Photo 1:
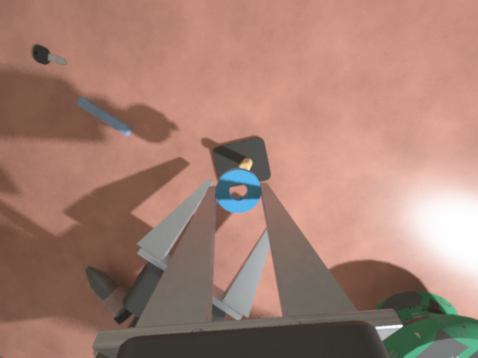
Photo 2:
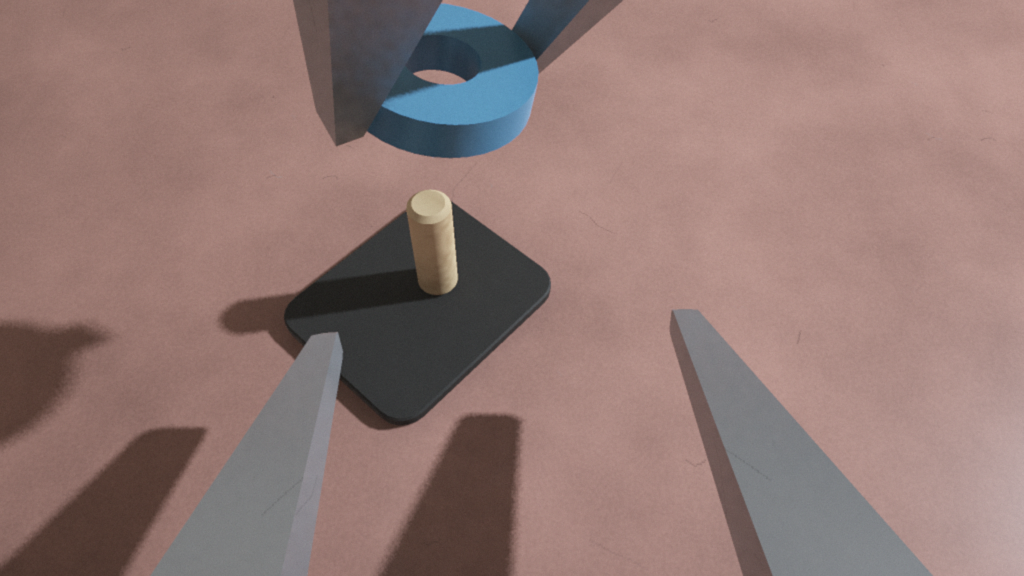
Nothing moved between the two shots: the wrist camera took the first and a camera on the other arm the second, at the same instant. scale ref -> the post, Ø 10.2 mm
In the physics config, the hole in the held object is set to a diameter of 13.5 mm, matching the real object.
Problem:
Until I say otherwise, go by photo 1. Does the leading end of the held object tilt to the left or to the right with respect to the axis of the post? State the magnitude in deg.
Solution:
Left, 9.5°

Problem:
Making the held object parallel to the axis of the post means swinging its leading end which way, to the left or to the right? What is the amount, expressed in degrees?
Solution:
Right, 9.5°

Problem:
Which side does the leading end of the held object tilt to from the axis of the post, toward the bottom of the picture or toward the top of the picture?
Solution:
Up

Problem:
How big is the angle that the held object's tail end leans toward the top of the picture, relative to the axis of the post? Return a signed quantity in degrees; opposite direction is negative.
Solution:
-2.2

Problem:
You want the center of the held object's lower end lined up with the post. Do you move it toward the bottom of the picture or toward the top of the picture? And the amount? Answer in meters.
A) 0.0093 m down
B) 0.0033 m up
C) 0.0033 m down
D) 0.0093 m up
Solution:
D

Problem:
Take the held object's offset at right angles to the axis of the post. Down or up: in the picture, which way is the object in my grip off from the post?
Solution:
down

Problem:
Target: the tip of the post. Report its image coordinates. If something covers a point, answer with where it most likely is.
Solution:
(244, 167)

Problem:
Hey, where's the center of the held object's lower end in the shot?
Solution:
(238, 188)

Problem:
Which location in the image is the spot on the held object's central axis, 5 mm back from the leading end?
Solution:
(238, 191)

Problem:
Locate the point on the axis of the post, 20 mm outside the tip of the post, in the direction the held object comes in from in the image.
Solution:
(241, 172)

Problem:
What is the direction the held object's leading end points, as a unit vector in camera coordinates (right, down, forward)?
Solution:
[-0.02, -0.27, 0.96]

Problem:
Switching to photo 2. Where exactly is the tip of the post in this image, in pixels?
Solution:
(428, 202)

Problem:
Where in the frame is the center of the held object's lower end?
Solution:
(438, 94)

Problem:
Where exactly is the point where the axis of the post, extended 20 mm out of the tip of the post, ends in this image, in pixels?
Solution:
(420, 137)

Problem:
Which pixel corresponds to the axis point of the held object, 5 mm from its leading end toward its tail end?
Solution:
(440, 70)

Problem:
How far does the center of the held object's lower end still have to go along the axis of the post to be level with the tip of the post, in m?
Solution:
0.0380 m

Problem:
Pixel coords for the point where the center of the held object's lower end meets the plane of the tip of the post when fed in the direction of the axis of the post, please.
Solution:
(450, 229)

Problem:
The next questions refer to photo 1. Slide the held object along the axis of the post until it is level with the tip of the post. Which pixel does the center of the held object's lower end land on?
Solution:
(244, 177)
